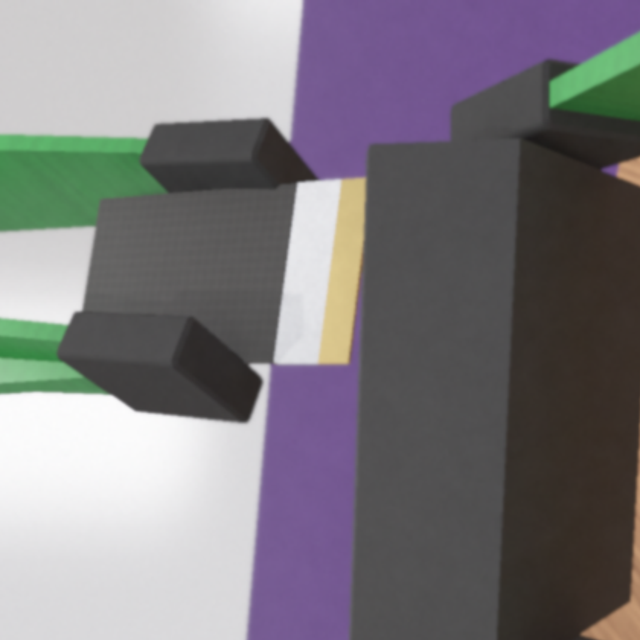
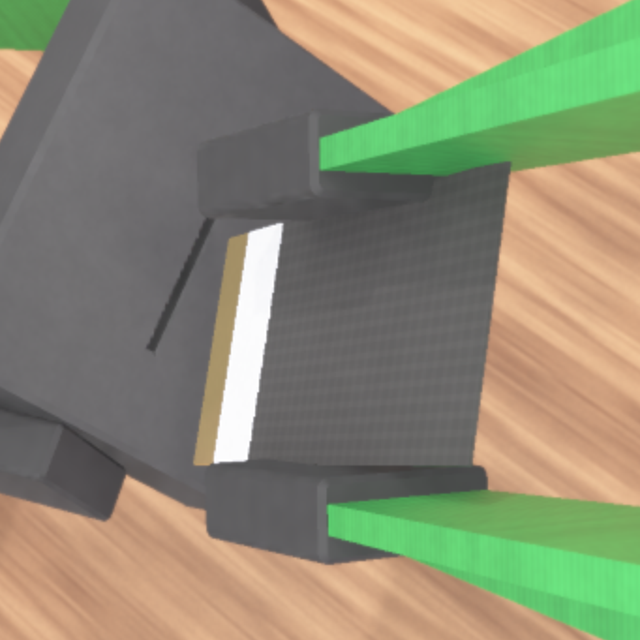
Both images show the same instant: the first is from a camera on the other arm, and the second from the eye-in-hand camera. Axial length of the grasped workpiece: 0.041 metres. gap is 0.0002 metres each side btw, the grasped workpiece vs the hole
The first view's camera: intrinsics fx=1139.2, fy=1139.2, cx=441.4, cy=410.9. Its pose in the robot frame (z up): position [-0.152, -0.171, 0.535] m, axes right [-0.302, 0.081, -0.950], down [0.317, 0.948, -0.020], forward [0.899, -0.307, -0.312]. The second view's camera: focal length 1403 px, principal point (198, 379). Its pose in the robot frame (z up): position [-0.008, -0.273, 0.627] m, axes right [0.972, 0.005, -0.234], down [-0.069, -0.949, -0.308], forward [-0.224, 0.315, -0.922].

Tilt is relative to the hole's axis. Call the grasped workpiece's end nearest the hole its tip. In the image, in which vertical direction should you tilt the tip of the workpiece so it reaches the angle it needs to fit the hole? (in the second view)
Up
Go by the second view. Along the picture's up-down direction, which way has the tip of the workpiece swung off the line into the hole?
Downward
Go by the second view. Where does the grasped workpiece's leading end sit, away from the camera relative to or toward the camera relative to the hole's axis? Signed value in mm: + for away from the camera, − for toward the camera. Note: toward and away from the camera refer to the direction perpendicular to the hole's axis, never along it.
-5.6
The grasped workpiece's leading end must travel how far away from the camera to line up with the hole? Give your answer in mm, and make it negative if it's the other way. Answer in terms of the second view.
5.6
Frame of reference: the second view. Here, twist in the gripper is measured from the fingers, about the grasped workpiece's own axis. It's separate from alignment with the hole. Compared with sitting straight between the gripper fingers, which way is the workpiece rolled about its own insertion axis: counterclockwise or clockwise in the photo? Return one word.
clockwise
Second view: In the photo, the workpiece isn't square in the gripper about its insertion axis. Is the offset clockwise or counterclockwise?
Clockwise
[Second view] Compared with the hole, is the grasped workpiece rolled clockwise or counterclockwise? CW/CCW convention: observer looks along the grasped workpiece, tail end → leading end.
Counterclockwise
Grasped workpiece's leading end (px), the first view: (360, 269)
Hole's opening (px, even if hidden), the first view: (450, 373)
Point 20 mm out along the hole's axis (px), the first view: (300, 363)
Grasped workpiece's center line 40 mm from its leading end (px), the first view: (93, 279)
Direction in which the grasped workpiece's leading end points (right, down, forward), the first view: [0.90, 0.02, -0.43]
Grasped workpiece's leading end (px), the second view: (213, 350)
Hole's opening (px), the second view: (195, 254)
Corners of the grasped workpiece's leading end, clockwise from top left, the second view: (228, 242), (233, 243), (198, 461), (193, 460)
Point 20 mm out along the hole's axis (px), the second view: (296, 239)
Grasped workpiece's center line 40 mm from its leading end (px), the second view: (481, 310)
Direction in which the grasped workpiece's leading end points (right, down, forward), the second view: [-0.47, 0.05, 0.88]
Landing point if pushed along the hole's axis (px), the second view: (156, 351)
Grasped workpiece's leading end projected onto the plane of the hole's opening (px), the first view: (456, 271)
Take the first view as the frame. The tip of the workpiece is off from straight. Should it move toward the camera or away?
toward
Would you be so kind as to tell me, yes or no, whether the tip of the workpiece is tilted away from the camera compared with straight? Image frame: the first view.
Yes
